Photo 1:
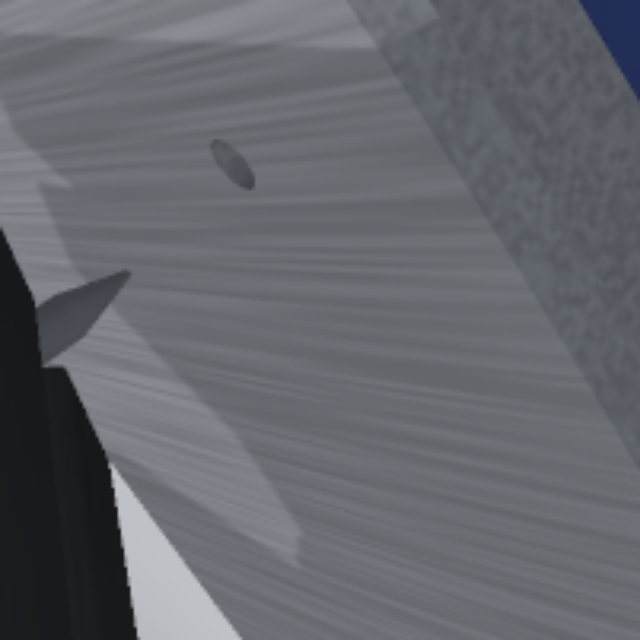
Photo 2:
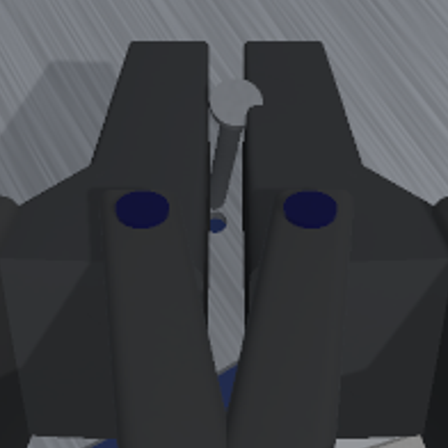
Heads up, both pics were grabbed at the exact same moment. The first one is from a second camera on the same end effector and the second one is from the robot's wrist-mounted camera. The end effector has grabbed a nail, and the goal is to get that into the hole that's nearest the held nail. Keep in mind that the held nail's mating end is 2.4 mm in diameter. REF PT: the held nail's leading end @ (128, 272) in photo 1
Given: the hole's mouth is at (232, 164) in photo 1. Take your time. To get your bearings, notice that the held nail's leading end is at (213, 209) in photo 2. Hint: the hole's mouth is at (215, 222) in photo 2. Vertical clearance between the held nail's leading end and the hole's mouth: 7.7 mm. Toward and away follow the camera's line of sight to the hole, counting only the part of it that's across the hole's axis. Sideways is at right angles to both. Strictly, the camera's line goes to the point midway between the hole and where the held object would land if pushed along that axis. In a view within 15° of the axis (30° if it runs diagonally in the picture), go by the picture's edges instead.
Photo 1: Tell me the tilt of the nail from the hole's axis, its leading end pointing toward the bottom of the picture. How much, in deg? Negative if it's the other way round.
3
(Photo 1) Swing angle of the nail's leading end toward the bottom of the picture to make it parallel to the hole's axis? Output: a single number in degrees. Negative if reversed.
-3
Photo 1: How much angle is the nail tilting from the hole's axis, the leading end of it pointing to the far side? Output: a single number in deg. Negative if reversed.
3
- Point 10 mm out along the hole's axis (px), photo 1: (79, 292)
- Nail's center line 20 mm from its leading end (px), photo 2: (226, 149)
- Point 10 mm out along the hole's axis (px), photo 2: (214, 196)
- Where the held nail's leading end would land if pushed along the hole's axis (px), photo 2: (214, 228)
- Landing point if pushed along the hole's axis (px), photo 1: (245, 174)
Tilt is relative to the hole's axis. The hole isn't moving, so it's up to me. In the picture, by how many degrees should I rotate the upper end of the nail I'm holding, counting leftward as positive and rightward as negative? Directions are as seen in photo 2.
5°
